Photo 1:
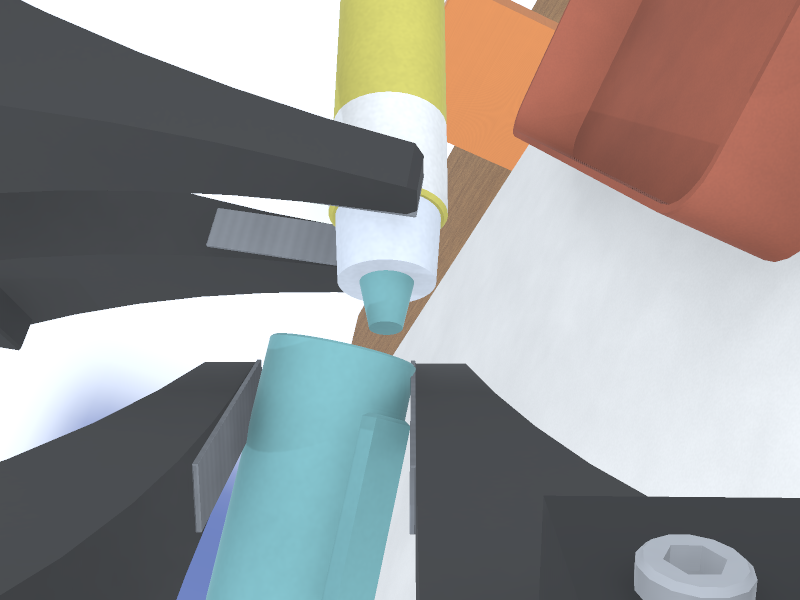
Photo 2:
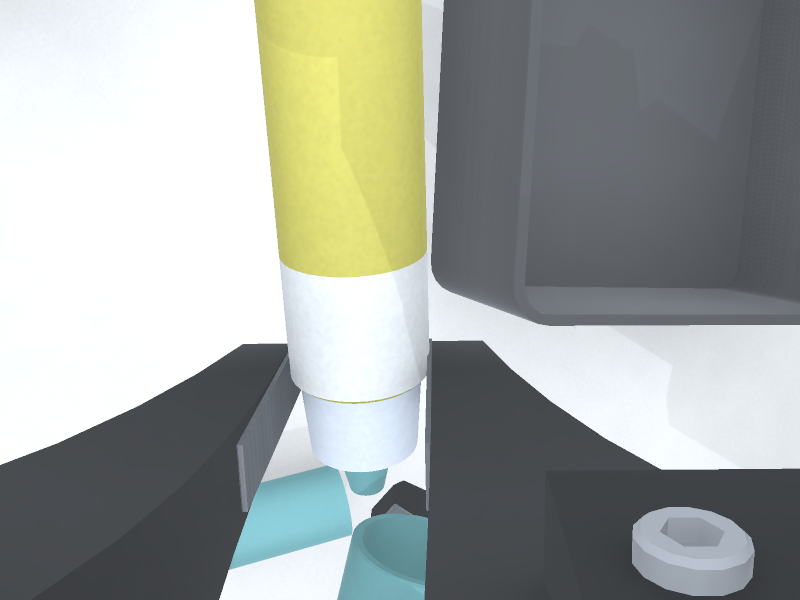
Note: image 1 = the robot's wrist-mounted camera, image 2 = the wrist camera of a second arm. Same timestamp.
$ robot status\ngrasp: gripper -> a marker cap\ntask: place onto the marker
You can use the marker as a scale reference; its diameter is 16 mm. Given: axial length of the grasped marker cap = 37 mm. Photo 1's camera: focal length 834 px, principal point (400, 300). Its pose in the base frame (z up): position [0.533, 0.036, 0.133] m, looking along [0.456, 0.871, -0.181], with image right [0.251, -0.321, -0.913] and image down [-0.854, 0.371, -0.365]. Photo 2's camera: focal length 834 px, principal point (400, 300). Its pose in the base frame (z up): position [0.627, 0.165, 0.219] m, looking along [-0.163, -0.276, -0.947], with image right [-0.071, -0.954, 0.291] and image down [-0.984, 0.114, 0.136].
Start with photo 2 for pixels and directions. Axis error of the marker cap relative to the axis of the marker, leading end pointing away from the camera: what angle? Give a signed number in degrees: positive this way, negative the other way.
11

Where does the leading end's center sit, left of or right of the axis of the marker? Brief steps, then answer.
Leading end at (422, 547), marker at (367, 485)
Gap along the axis ≈ 6.6 mm
Pushed straight on, it lands at (420, 508)
Its miss has a component of 52.6 px right
Scale that way ≈ 7.36 px/mm
Offset = 52.6 / 7.36 = 7.1 mm
So: Right

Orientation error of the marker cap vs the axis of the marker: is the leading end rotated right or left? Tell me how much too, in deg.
Right, 15 degrees

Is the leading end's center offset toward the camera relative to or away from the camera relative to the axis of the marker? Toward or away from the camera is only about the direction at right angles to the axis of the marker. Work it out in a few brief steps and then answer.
Photo 2: leading end at (422, 547), marker at (367, 485)
Photo 1: leading end at (343, 351), marker at (385, 328)
Let g be the gap along the axis, d the offset away from photo 2's camera, and s the offset to the right in photo 2
s ≈ 7.1 mm
In photo 2 it looks 8.8 mm out along the axis: 0.81 g - 0.58 d + 0.02 s = 8.8
In photo 1 it looks -5.4 mm across the axis (right is positive): 1.0 d + 0.03 s = -5.4
Solving: g = 6.7 mm, d = -5.6 mm
So: Toward
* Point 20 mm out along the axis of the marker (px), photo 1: (383, 467)
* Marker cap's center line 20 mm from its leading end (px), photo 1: (308, 505)
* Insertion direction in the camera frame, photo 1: [0.01, -0.90, 0.43]
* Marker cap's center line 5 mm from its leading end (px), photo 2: (413, 580)
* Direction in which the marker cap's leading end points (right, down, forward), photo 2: [0.22, -0.95, -0.20]
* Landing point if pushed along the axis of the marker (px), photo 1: (345, 305)

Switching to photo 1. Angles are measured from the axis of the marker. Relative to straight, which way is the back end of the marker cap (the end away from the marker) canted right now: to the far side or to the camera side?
Far side

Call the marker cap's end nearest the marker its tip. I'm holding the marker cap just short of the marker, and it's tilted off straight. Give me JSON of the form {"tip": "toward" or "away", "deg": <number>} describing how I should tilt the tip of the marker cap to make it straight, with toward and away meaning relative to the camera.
{"tip": "away", "deg": 15}
